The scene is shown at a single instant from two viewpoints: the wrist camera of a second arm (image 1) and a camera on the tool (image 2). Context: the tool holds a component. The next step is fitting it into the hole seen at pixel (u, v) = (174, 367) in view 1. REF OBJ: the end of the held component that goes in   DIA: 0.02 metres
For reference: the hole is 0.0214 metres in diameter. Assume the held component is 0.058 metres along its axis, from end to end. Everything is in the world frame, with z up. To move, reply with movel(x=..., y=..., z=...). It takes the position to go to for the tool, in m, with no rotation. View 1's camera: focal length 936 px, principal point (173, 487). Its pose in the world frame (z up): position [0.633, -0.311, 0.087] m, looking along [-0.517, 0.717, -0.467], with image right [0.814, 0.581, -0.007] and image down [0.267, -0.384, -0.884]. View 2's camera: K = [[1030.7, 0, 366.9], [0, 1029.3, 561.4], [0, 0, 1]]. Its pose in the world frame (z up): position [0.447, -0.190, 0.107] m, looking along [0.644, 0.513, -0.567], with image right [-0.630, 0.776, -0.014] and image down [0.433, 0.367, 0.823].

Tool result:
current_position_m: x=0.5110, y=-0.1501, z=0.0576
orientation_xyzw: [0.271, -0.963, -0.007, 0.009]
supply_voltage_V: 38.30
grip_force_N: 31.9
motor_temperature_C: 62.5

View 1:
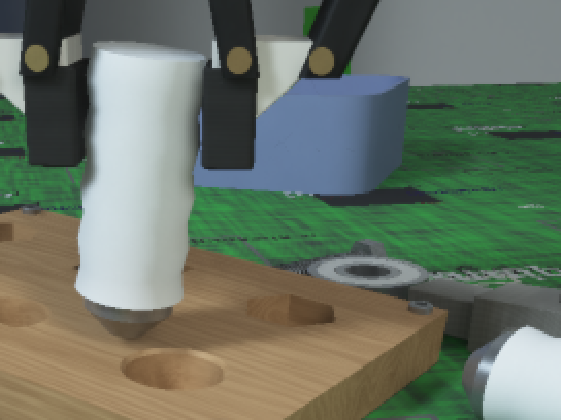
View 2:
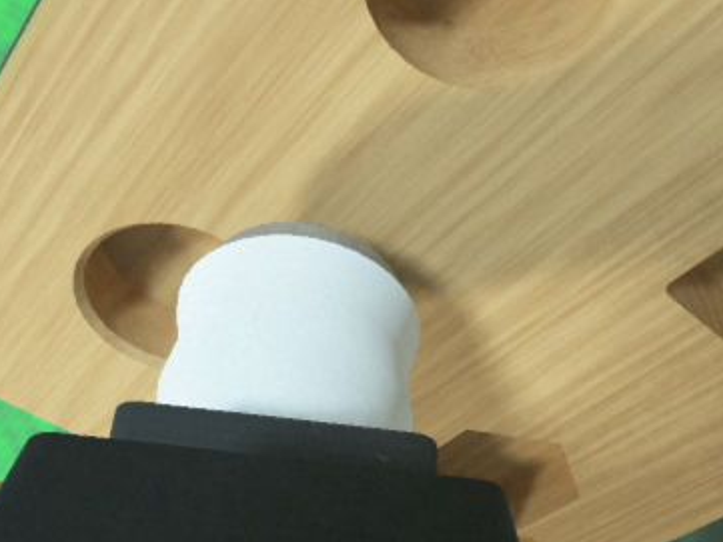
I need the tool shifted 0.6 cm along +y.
movel(x=0.5110, y=-0.1441, z=0.0576)

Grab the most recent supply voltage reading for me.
38.30 V

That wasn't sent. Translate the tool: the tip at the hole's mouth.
movel(x=0.5286, y=-0.1560, z=0.0540)
